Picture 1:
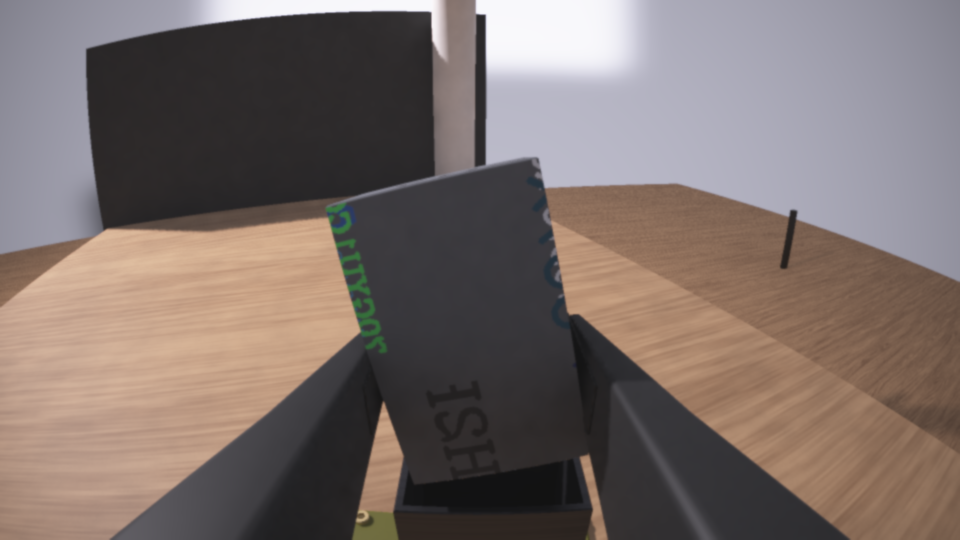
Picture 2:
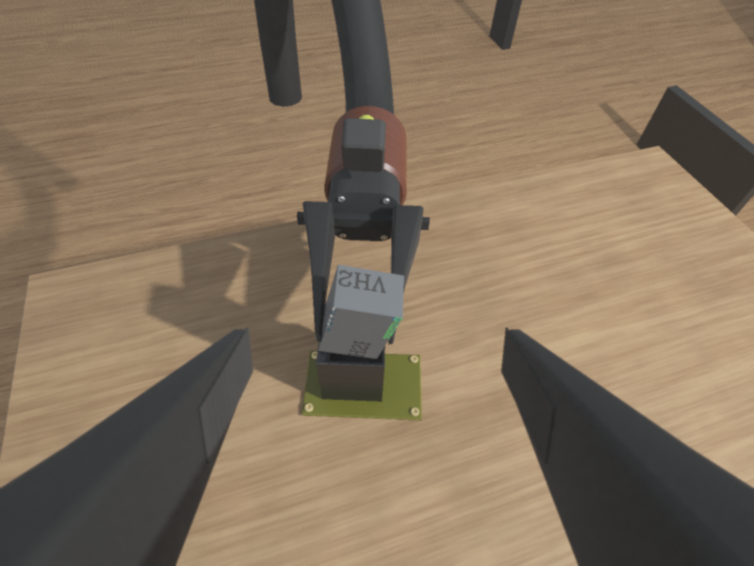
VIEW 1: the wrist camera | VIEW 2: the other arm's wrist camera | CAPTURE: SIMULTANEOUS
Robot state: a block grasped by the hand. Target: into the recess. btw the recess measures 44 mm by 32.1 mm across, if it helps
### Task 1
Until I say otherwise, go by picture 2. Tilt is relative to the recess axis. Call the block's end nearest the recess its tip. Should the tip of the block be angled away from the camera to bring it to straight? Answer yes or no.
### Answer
no
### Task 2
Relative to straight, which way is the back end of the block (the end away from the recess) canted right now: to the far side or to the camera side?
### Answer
Camera side
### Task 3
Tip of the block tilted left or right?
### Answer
Left
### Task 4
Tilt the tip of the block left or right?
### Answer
Right
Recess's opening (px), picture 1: [492, 462]
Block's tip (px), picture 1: [498, 437]
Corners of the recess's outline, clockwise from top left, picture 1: [416, 424], [564, 423], [583, 503], [402, 505]
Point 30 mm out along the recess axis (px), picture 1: [493, 369]
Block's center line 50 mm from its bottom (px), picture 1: [453, 248]
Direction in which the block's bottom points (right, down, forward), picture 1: [0.21, 0.95, 0.23]
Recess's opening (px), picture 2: [352, 342]
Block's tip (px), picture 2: [349, 335]
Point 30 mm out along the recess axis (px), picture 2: [351, 319]
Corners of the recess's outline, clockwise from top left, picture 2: [323, 322], [383, 324], [381, 363], [319, 360]
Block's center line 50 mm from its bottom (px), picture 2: [364, 303]
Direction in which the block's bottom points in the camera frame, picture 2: [-0.23, 0.49, 0.84]
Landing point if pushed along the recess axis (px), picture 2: [349, 342]
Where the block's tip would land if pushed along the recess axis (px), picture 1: [498, 462]
